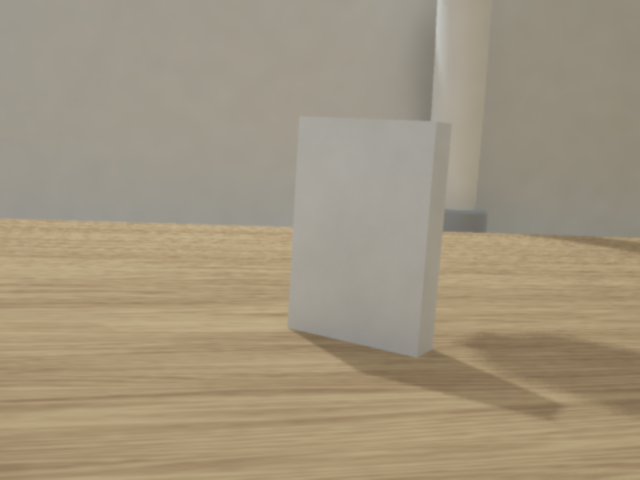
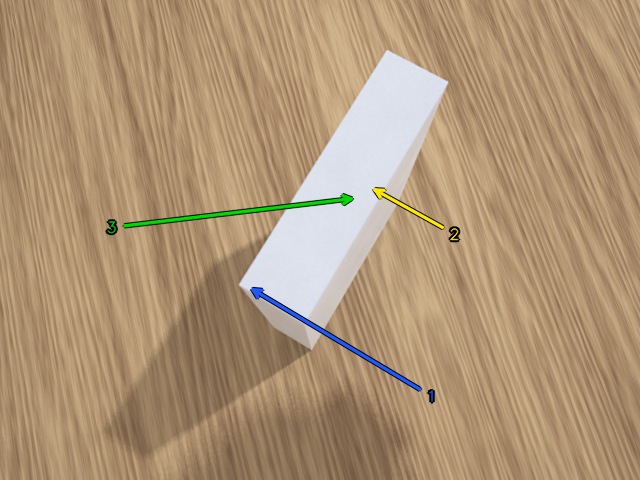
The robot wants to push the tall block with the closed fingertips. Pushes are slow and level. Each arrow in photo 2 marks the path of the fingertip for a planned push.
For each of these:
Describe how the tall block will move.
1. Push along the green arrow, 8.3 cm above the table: It starts to tip over.
